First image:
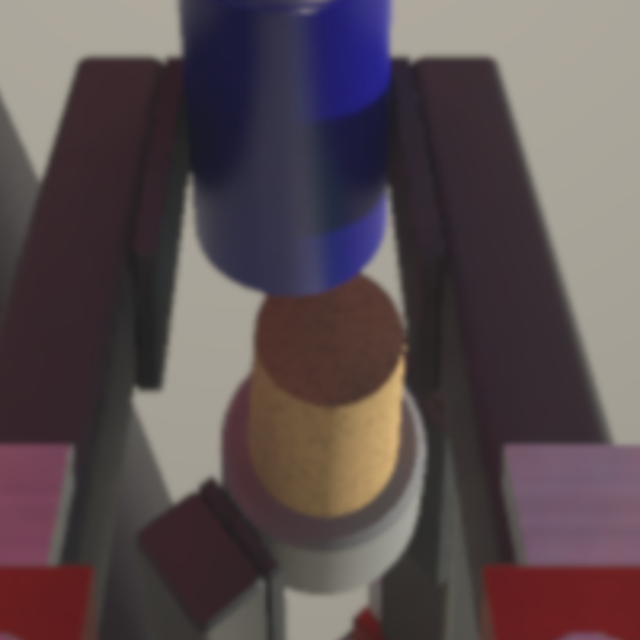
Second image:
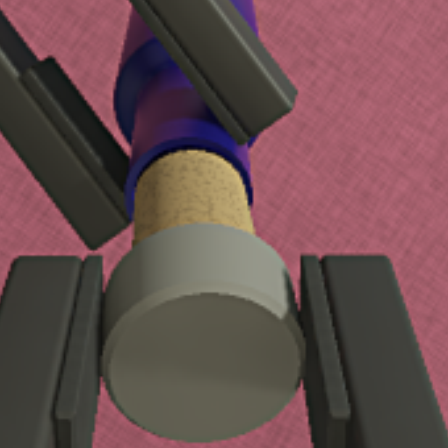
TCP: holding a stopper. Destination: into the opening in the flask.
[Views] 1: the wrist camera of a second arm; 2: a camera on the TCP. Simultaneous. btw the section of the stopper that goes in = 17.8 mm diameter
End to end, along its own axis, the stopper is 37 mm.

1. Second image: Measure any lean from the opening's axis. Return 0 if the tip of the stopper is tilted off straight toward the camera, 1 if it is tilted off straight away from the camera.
0
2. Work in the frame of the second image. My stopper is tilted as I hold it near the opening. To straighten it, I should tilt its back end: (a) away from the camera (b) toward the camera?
b
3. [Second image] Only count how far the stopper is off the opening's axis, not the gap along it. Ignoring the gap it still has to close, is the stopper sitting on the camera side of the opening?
Yes
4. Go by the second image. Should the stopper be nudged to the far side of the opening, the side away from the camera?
Yes
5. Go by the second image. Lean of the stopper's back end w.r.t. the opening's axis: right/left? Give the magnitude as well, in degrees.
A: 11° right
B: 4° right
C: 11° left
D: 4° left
B
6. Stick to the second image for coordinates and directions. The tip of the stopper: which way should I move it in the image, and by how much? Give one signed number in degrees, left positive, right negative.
-4°
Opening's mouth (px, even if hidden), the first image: (290, 215)
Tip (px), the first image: (329, 332)
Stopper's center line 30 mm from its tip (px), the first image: (321, 464)
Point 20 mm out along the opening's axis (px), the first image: (293, 338)
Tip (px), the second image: (189, 198)
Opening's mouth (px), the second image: (188, 196)
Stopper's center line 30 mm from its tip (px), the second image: (201, 333)
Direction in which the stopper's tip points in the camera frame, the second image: [-0.07, -0.40, 0.92]
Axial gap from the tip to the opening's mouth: 13 mm
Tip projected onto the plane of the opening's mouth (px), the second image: (190, 162)
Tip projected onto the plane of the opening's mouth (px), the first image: (328, 249)
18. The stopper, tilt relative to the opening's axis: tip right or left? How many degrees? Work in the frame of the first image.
Right, 2°
